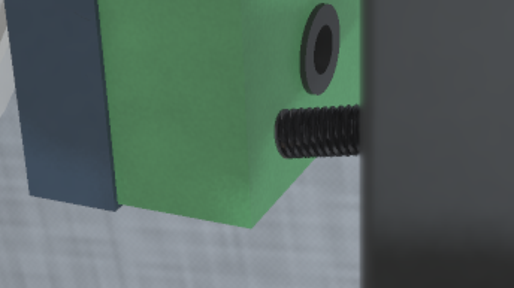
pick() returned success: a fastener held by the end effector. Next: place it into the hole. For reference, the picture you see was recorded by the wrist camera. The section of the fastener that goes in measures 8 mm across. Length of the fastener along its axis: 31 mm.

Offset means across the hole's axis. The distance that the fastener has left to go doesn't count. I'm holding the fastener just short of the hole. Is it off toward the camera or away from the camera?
It's off toward the camera.

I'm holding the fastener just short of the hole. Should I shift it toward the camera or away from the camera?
I should shift it away from the camera.

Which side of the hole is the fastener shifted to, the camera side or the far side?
The camera side, 29 mm.

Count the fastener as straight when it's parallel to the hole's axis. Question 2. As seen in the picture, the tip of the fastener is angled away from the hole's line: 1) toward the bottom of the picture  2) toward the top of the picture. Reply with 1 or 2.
1

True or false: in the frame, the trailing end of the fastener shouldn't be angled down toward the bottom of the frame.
False

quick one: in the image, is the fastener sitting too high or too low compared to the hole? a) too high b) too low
b

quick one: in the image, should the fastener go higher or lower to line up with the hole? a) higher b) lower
a

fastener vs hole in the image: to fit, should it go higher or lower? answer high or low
high
